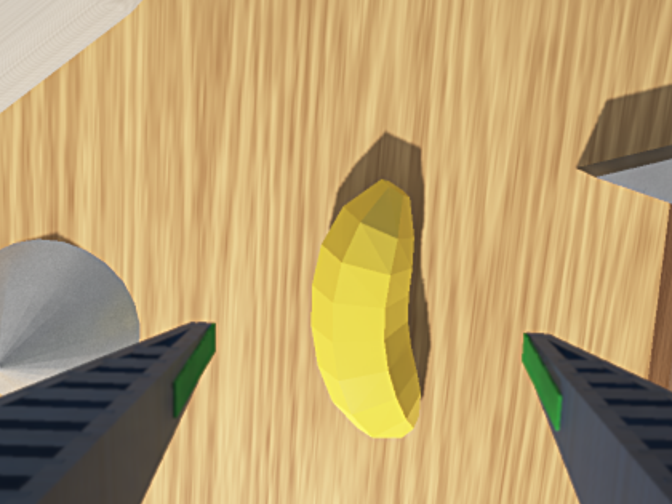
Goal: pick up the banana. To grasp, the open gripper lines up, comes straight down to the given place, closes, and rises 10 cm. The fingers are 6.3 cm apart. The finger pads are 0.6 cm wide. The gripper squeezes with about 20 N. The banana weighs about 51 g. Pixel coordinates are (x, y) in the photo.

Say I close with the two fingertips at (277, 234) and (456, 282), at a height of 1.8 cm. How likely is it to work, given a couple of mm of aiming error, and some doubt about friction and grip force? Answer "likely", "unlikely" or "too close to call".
too close to call
